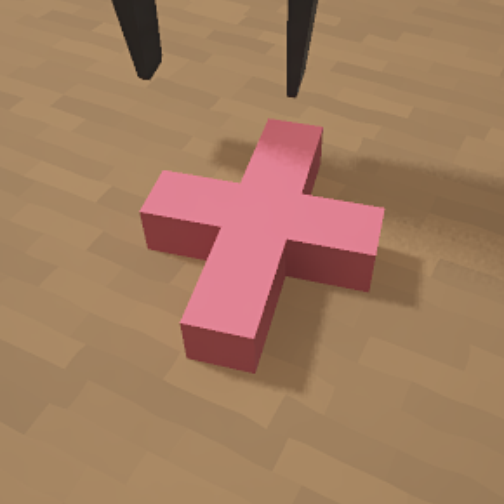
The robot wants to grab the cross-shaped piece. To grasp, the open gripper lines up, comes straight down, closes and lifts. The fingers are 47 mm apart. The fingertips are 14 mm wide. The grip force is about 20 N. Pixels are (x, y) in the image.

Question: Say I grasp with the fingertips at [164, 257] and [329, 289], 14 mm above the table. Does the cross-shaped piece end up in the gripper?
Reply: Yes
